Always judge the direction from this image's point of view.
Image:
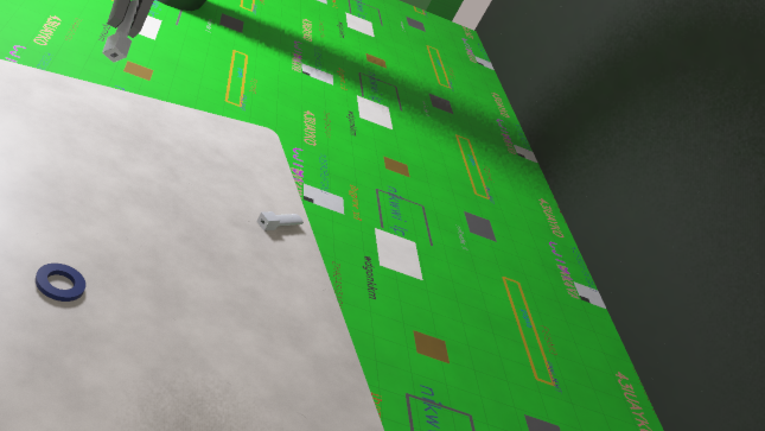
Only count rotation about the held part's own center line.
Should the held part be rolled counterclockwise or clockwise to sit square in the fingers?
Counterclockwise
